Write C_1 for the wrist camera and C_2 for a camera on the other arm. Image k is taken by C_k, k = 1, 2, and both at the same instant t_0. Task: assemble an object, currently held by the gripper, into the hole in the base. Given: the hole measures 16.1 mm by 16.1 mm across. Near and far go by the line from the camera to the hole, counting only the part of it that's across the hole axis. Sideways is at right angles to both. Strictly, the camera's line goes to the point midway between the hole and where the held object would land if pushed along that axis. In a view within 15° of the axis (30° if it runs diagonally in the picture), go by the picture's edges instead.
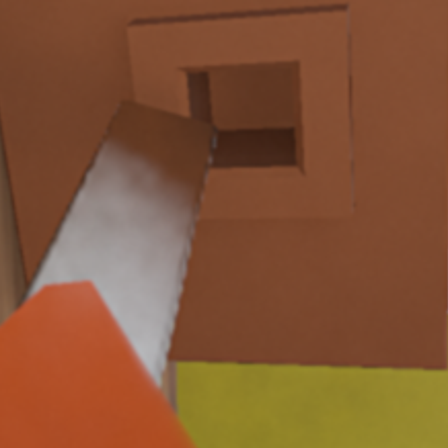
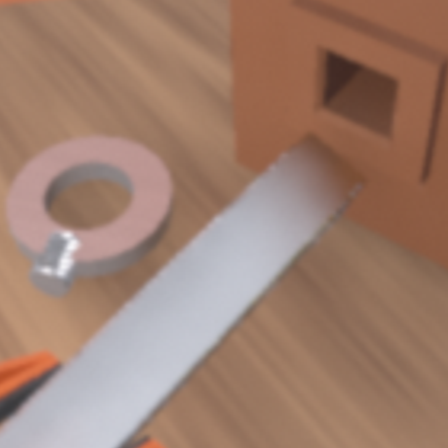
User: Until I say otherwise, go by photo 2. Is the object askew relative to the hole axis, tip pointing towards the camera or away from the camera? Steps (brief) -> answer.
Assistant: If it were straight, the object would be seen about 53° from end-on
It's seen about 49° from end-on
Its rear end leans 53 - 49 = 4° towards the camera, so its tip points away from the camera
Answer: away
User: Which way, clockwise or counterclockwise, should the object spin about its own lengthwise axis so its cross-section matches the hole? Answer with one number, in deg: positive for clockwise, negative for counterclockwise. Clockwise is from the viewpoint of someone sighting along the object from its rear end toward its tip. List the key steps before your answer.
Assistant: Across its tip, its midline runs from [294, 150] to [352, 200]
Matched to the hole, that would run from [291, 159] to [356, 191]
So it's rolled about 21° clockwise
Answer: -21
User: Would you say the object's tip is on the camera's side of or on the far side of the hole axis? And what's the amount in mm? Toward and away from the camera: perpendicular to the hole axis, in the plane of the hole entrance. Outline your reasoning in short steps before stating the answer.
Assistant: Photo 2: tip at [323, 175], hole at [355, 98]
Photo 1: tip at [156, 158], hole at [240, 122]
Let g be the gap along the axis, d the offset away from photo 2's camera, and s the offset to the right in photo 2
s ≈ 5.5 mm
In photo 2 it looks 15.4 mm out along the axis: 0.75 g + 0.66 d - 0.01 s = 15.4
In photo 1 it looks -9.5 mm across the axis (right is positive): -1.0 d - 0.01 s = -9.5
Solving: g = 12.3 mm, d = 9.4 mm
Answer: 9.4 mm to the far side
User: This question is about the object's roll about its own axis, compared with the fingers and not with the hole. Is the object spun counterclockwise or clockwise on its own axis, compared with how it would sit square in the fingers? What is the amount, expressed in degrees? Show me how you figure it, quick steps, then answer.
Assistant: Across its tip, its midline runs from [294, 150] to [352, 200]
Square in the fingers, that would run from [291, 159] to [356, 191]
So it's rolled about 21° clockwise
Answer: 21° clockwise
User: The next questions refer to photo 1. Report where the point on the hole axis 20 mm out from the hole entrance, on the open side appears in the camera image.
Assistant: [220, 170]
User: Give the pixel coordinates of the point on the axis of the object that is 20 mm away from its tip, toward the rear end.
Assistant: [137, 210]
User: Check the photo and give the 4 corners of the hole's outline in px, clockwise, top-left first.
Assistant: [184, 75], [291, 69], [295, 169], [193, 172]
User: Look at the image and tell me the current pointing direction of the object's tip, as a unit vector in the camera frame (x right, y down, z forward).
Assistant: [0.22, -0.43, 0.87]
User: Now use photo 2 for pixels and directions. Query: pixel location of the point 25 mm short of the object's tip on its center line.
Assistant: [250, 250]
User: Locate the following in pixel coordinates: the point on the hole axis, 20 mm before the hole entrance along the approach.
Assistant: [300, 158]
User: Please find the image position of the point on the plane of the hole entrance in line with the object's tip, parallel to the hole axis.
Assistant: [355, 139]
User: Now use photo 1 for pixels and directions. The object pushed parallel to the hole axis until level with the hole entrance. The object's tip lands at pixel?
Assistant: [171, 130]
